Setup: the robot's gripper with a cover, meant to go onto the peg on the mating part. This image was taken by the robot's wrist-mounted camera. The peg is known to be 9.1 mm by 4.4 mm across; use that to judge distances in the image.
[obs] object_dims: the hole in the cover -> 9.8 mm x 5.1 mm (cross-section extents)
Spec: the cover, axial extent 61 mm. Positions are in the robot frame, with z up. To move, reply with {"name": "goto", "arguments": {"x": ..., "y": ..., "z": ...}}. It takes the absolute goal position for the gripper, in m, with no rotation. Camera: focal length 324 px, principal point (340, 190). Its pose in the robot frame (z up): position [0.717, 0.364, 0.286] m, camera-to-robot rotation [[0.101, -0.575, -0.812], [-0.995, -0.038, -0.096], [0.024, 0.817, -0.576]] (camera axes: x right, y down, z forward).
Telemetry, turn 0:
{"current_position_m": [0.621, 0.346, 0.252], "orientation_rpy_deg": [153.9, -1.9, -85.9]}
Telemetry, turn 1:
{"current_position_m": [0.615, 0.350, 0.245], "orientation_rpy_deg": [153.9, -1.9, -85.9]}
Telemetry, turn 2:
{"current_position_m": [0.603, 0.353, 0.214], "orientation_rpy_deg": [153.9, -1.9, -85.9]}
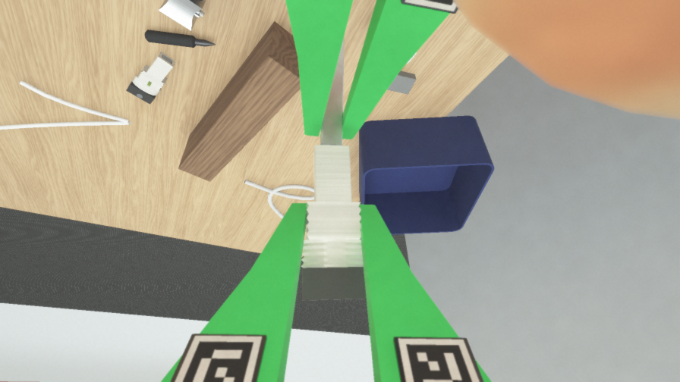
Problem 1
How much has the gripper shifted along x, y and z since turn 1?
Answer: [-0.012, 0.003, -0.031]
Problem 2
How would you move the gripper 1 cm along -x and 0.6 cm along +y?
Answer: {"name": "goto", "arguments": {"x": 0.593, "y": 0.359, "z": 0.214}}
